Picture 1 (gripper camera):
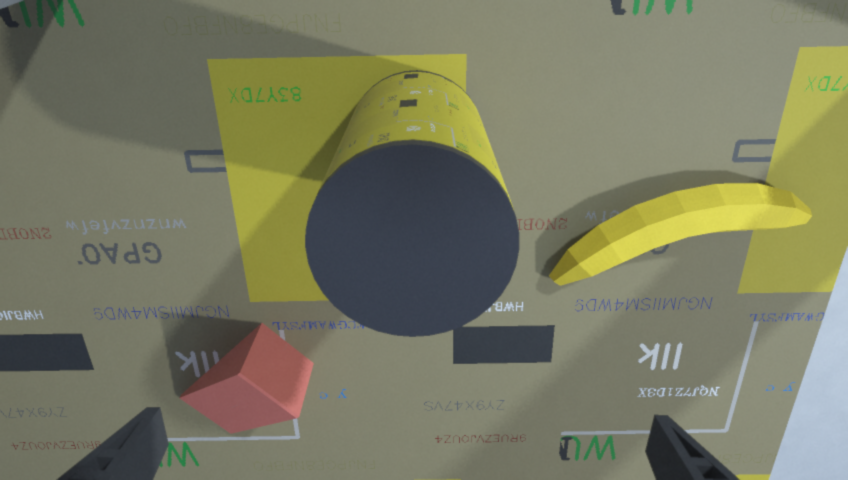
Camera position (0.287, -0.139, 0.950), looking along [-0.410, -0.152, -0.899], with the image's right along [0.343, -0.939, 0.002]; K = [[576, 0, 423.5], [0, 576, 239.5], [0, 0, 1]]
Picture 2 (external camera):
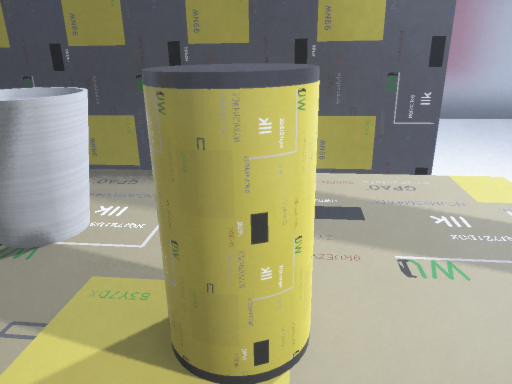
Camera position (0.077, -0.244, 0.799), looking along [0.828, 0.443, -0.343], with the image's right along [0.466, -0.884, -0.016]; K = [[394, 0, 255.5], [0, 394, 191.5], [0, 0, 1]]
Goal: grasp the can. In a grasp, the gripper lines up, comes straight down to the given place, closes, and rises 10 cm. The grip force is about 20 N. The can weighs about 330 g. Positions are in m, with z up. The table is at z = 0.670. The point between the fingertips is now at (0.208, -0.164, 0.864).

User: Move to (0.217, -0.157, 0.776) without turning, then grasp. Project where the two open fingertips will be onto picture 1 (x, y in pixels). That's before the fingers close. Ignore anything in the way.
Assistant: (254, 203) and (548, 209)

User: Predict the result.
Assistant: It's held firmly, and lifts cleanly.

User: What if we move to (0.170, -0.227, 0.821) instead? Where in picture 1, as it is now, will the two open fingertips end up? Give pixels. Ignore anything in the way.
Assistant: (407, 465) and (717, 470)

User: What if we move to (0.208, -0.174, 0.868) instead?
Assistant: (205, 451) and (697, 458)
